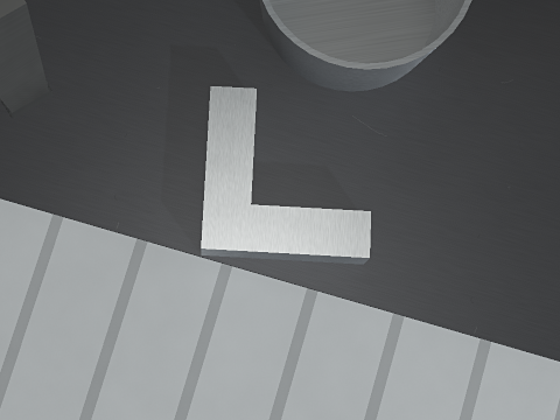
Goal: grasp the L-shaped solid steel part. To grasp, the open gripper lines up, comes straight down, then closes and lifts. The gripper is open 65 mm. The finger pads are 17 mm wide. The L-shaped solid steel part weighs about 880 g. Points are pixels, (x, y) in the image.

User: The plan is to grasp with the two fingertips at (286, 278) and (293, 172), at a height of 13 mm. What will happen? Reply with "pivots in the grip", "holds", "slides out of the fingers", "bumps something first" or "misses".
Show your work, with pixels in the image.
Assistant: Way in: clear.
The fingers overlap it by 11 mm from their tips.
Width at the pads: 28 mm
Once gripped, the pads press on it head-on.
Weight: about 880 g
Center of mass: (261, 198), 28 mm horizontally from the middle of where it's gripped
The pads can hold that.
Answer: holds
